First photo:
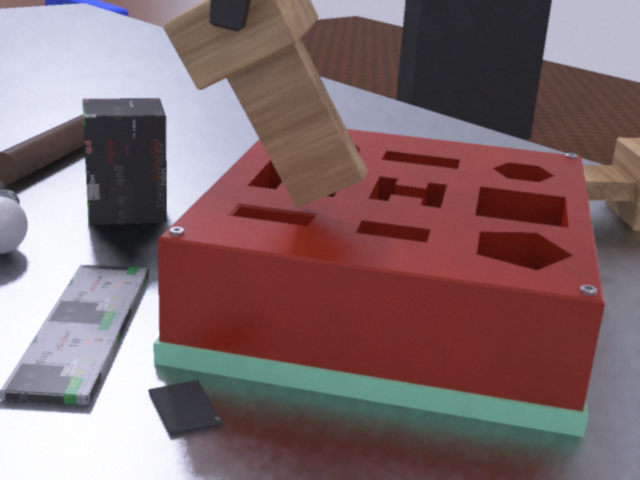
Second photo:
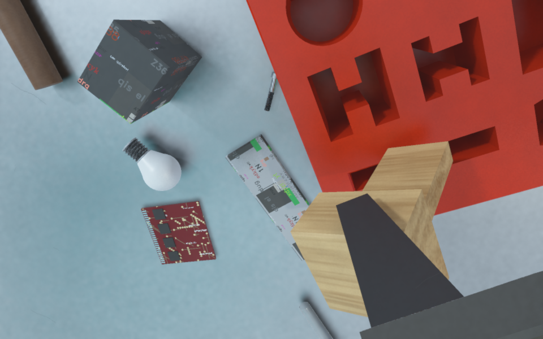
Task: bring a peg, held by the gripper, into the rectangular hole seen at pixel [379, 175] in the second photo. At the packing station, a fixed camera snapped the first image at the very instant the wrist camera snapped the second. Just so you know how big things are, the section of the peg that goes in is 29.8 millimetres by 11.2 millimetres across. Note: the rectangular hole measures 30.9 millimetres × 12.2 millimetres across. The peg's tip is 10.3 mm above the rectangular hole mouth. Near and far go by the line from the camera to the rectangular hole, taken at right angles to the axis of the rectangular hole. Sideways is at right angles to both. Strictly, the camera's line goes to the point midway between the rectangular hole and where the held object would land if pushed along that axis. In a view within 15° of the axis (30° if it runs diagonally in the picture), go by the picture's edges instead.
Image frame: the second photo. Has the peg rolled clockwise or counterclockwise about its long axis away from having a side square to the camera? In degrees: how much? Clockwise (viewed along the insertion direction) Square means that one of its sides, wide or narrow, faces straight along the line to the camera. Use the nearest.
34 degrees counterclockwise
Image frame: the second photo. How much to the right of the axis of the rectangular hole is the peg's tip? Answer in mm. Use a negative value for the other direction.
23.1
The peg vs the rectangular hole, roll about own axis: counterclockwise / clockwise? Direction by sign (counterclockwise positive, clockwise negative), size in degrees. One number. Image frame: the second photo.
1
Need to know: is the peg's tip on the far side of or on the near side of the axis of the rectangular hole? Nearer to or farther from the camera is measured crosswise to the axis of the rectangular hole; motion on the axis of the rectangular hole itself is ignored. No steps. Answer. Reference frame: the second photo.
near side
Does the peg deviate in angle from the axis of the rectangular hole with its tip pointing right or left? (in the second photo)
right
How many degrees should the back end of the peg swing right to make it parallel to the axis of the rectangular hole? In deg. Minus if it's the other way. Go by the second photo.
30
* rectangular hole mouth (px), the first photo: [272, 214]
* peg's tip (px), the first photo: [332, 189]
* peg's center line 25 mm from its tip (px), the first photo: [303, 134]
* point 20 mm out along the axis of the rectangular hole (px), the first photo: [274, 166]
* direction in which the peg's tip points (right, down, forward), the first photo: [0.45, 0.84, 0.31]
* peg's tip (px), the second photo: [419, 154]
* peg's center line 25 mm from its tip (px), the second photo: [405, 182]
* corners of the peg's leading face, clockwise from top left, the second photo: [388, 148], [448, 141], [453, 160], [393, 165]
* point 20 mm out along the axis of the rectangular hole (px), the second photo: [386, 190]
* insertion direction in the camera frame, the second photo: [0.10, -0.39, 0.91]
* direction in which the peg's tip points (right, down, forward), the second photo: [0.53, -0.55, 0.65]
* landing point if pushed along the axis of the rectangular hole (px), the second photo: [413, 147]
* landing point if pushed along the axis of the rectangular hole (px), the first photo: [330, 213]
